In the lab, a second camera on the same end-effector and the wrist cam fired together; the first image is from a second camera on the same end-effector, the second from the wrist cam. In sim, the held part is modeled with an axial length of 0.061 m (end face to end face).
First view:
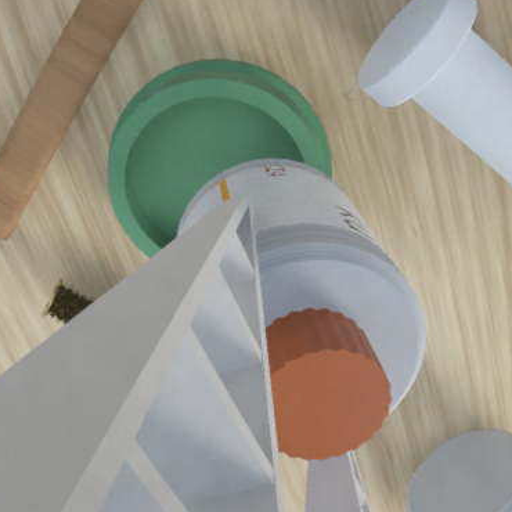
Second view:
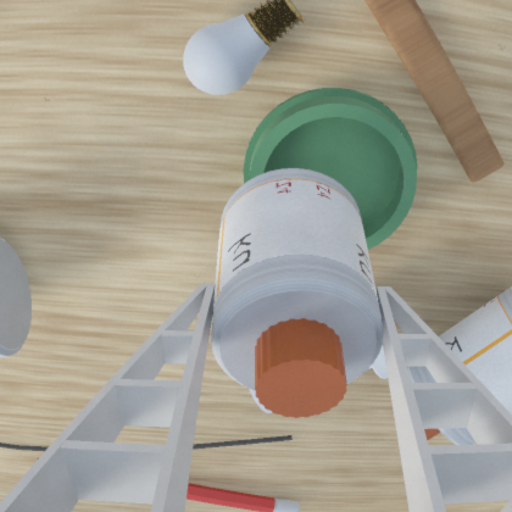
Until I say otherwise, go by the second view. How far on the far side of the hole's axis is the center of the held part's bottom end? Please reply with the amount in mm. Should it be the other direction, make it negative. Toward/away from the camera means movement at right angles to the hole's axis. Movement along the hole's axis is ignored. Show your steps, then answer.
The second view: leading end at [290, 224], hole at [333, 185]
The first view: leading end at [267, 243], hole at [215, 186]
Let g be the gap along the axis, d the offset away from the second view's camera, and s the offset to the right in the second view
s ≈ -14.1 mm
In the second view it looks 8.2 mm out along the axis: 0.39 g + 0.92 d + 0.09 s = 8.2
In the first view it looks 9.5 mm out along the axis: 0.39 g - 0.65 d - 0.65 s = 9.5
Solving: g = 10.6 mm, d = 5.8 mm
Answer: 5.8
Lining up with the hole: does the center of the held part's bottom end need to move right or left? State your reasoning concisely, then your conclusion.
Leading end at [290, 224], hole at [333, 185]
Gap along the axis ≈ 10.6 mm
Pushed straight in, it lands at [289, 209]
Its miss has a component of 47.0 px left
Scale that way ≈ 3.34 px/mm
Offset = 47.0 / 3.34 = 14.1 mm
Answer: right
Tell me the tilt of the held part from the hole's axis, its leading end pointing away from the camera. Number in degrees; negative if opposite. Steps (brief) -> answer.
If it were straight, the held part would be seen about 26° from end-on
It's seen about 36° from end-on
Its tail end leans 36 - 26 = 10° away from the camera, so its leading end points toward the camera
Answer: -10
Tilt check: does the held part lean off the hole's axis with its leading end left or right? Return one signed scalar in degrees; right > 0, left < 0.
1
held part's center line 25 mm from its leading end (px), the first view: [285, 295]
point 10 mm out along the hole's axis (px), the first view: [210, 204]
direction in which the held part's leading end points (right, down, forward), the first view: [-0.17, -0.27, 0.95]
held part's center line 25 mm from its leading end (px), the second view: [294, 281]
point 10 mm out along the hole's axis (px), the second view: [336, 198]
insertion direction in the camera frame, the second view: [-0.12, -0.57, 0.82]
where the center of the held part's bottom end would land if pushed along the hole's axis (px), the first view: [268, 223]
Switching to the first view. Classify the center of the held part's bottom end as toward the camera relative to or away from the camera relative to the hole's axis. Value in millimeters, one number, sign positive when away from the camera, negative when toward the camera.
7.2
